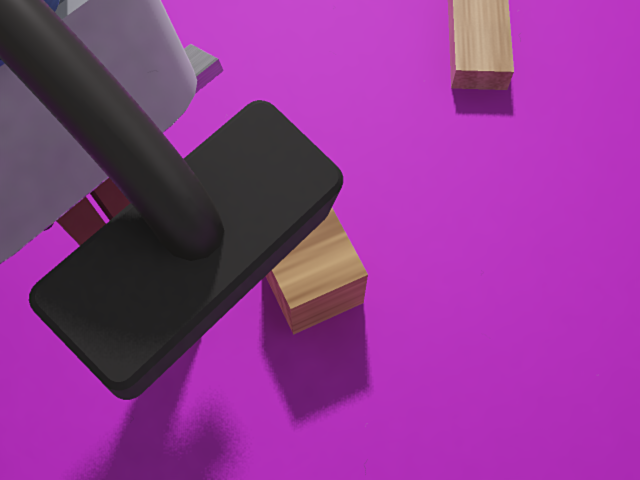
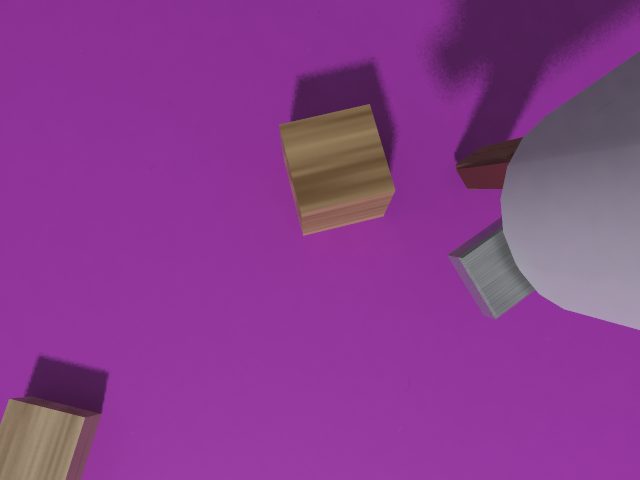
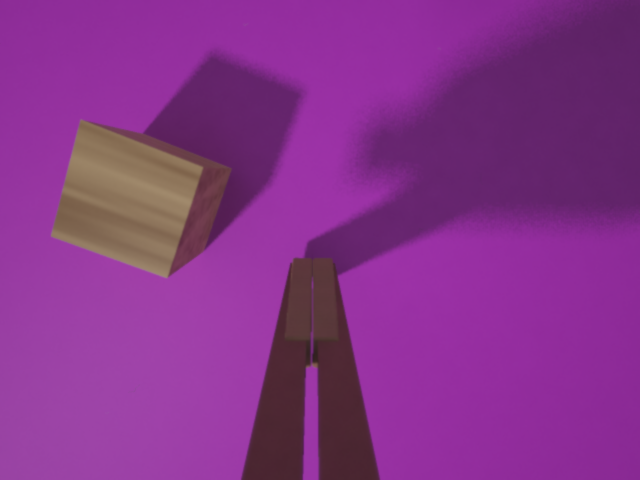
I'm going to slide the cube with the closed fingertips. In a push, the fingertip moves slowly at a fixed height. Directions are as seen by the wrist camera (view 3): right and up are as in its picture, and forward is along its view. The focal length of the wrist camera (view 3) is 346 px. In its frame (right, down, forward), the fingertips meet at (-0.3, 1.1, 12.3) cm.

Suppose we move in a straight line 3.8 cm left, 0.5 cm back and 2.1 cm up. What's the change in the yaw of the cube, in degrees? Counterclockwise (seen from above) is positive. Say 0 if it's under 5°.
0

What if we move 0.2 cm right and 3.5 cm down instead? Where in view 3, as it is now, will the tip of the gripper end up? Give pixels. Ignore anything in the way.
(318, 370)

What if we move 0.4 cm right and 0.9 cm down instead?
(324, 294)

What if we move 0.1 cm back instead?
(312, 270)
